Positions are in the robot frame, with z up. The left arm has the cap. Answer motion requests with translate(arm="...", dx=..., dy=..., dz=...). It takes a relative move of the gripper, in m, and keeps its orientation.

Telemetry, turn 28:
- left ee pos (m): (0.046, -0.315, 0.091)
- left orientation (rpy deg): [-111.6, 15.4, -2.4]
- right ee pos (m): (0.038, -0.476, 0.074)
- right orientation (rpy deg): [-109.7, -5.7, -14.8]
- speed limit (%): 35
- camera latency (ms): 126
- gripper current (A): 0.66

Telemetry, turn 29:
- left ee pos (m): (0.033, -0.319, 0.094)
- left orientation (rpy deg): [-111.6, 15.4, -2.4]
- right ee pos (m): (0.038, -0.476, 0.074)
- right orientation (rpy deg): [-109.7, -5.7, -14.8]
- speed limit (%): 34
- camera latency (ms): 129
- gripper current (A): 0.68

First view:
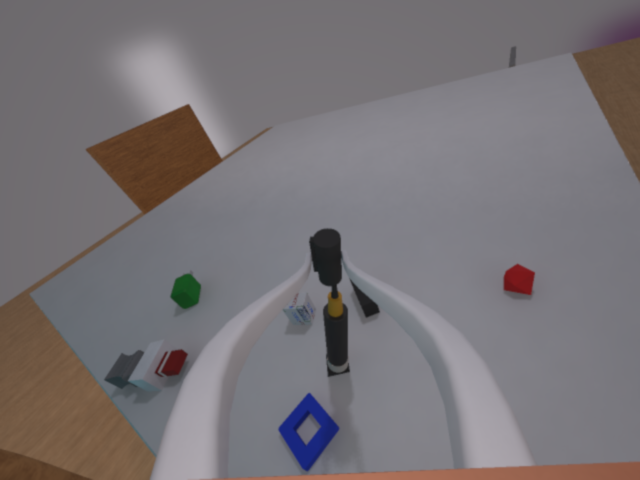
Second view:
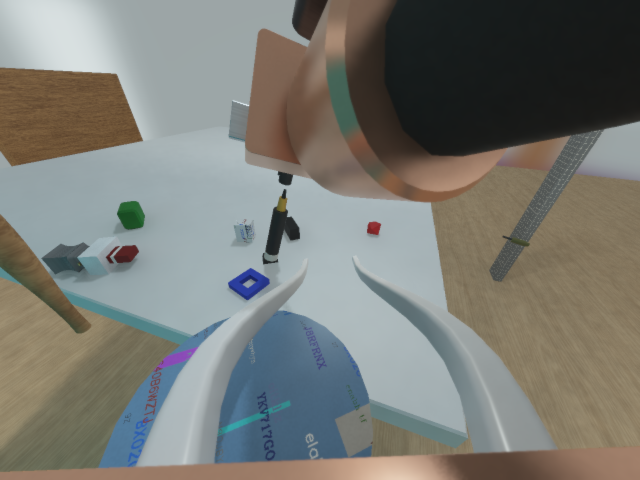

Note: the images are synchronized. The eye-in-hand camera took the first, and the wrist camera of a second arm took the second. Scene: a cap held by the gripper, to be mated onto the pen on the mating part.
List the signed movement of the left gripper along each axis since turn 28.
(-0.013, -0.004, 0.003)
